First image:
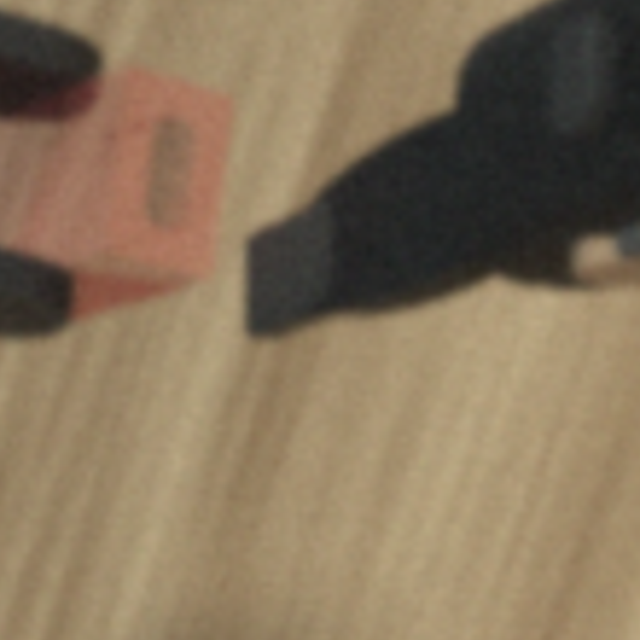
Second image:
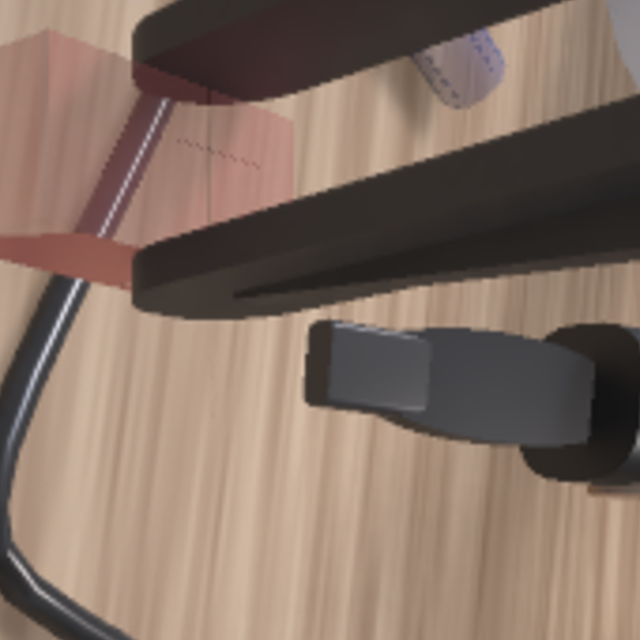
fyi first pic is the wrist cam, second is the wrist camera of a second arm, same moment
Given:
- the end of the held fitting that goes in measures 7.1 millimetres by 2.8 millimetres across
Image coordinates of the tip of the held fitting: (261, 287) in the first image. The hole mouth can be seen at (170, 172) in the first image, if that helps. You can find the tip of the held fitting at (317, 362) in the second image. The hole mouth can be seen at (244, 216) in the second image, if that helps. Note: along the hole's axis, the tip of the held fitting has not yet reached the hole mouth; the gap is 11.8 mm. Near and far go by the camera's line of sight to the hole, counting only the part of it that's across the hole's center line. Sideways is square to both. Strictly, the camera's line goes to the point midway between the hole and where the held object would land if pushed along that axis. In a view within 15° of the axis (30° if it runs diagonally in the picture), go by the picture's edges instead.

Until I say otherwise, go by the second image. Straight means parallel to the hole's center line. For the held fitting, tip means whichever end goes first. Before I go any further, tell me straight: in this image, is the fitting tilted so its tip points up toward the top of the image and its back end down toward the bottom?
No

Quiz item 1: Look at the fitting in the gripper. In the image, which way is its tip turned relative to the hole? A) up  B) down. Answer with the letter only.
B

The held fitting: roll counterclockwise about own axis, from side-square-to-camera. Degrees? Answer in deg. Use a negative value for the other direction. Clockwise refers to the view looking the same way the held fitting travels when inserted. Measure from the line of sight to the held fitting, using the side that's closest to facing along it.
-9

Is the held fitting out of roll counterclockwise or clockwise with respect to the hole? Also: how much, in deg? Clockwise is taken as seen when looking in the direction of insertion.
6° counterclockwise

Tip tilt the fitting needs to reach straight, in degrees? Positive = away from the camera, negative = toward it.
-7°

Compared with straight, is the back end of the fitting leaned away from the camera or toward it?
Toward the camera
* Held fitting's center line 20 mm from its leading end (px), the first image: (409, 221)
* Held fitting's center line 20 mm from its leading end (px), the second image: (470, 385)
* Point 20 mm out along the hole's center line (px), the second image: (382, 258)
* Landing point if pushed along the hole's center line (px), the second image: (233, 342)
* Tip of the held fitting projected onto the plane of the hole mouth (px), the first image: (166, 314)
